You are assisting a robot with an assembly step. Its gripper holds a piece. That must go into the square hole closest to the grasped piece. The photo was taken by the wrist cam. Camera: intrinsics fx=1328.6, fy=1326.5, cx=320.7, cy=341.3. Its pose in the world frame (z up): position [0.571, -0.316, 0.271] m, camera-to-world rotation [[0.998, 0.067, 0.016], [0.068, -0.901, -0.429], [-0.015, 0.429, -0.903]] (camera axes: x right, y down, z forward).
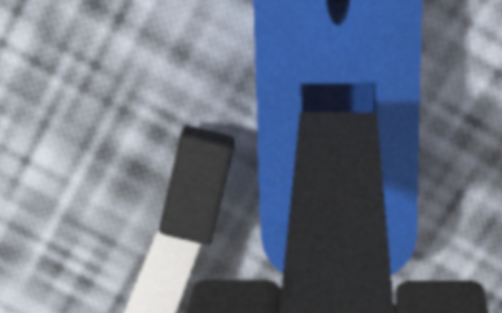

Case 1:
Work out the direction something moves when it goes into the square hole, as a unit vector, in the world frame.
[0.00, 0.00, -1.00]

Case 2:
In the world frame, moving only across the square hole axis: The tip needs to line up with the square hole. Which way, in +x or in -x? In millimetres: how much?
0 mm

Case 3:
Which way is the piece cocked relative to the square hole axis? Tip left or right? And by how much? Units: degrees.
0°

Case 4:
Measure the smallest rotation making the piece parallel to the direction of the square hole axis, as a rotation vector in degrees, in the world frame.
[0, 0, 0]

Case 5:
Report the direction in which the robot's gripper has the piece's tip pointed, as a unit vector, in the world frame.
[0.00, 0.00, -1.00]

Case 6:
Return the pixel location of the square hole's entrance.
(338,120)

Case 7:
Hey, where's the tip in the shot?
(338,149)

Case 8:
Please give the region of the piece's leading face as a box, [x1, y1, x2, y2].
[299, 112, 376, 186]

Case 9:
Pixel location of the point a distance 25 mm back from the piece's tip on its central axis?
(338,195)

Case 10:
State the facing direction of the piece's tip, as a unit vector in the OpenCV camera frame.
[0.01, -0.43, 0.90]

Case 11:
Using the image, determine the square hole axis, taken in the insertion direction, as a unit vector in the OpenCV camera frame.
[0.01, -0.43, 0.90]

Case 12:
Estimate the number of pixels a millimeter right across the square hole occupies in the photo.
5.2

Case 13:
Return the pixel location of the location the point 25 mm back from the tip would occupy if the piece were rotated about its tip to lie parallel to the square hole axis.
(338,195)

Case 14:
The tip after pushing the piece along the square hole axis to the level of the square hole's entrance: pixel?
(338,119)
